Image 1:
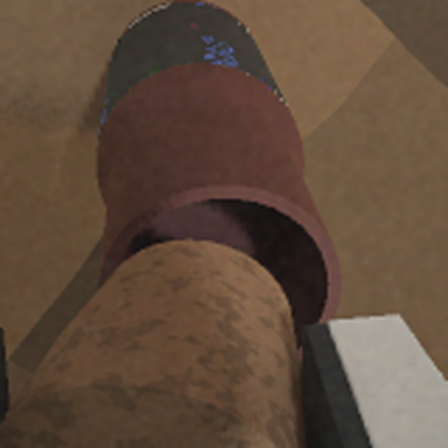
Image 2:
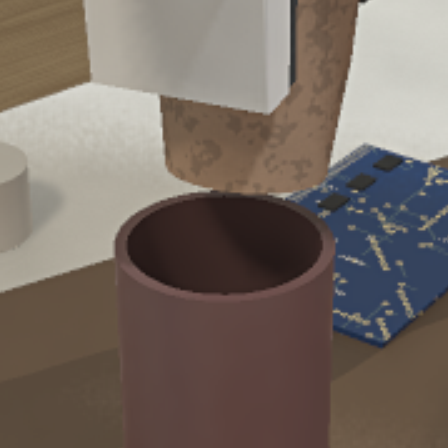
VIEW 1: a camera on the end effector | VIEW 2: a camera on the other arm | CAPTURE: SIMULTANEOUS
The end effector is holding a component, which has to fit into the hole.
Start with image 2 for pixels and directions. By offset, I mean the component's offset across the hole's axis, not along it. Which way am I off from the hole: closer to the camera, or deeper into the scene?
Deeper into the scene.

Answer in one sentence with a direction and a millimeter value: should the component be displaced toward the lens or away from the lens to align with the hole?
It should be displaced 2.7 mm toward the lens.

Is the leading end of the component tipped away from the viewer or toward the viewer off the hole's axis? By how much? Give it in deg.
toward, 10 deg

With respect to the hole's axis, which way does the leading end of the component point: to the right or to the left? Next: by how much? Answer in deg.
left, 4 deg

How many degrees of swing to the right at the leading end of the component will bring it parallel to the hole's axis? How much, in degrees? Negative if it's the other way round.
4

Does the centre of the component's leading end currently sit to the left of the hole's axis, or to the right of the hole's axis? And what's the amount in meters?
right, 0.0030 m

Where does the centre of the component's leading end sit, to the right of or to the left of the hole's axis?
right
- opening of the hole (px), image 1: (220, 294)
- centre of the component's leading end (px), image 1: (194, 323)
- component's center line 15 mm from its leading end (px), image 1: (173, 397)
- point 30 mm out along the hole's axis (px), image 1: (244, 439)
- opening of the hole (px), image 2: (224, 242)
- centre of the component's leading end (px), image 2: (246, 168)
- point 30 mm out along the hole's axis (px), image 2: (222, 36)
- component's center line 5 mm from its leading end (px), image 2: (248, 132)
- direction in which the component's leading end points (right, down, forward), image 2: [-0.08, 0.92, 0.38]
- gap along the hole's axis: 0.0099 m
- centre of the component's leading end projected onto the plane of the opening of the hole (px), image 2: (246, 232)
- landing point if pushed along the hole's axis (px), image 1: (190, 283)
